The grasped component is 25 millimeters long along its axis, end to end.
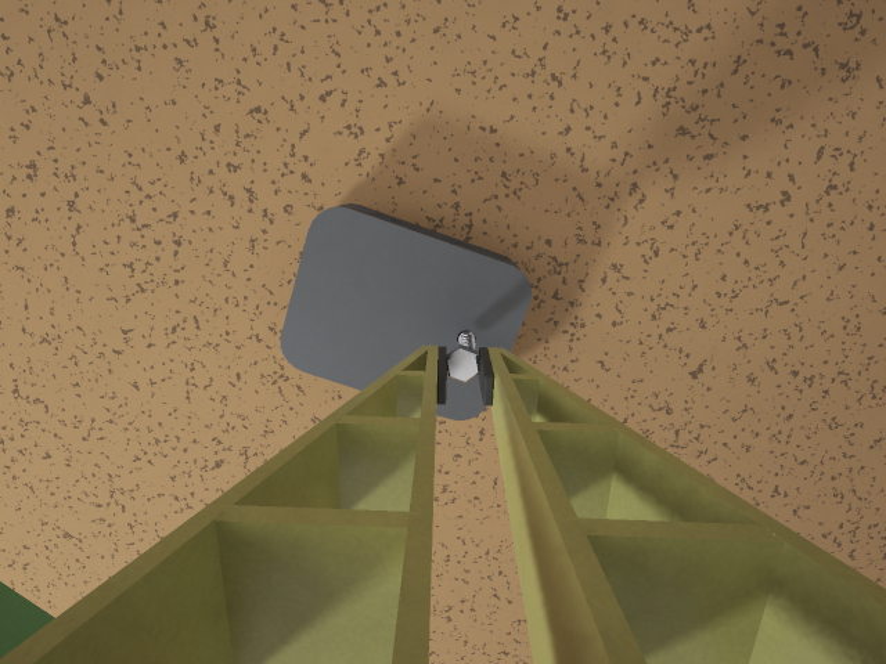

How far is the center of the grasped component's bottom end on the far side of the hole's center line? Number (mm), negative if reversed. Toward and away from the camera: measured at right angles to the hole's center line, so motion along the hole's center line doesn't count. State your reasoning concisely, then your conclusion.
Leading end at (467, 339), hole at (466, 339)
Gap along the axis ≈ 3.7 mm
Pushed straight in, it lands at (467, 335)
Its miss has a component of 3.3 px towards the camera
Scale that way ≈ 2.76 px/mm
Offset = 3.3 / 2.76 = 1.2 mm
So: -1.2

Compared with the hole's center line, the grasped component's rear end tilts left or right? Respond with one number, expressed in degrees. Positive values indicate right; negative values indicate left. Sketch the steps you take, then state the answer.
Leading end at (467, 339)
20 mm back along its center line: (463, 360)
If it were straight, that would be at (470, 360)
The difference has a component of 6.9 px left
At about 3.38 px/mm, that's 6.9 / 3.38 = 2.0 mm
Its rear end leans asin(2.0 / 20) = 6° that way, so its leading end points right
So: -6

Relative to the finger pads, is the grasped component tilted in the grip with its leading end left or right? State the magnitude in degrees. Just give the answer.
right, 6°

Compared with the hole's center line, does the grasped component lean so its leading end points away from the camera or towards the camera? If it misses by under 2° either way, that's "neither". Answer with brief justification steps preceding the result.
Leading end at (467, 339)
20 mm back along its center line: (463, 360)
If it were straight, that would be at (470, 360)
The difference has a component of 1.1 px towards the camera
At about 3.15 px/mm, that's 1.1 / 3.15 = 0.3 mm
Its rear end leans asin(0.3 / 20) = 1° that way, so its leading end points away from the camera
So: neither
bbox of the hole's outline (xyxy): [457, 330, 475, 347]
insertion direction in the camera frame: [0.03, -0.30, 0.95]
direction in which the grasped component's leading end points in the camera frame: [0.13, -0.30, 0.95]
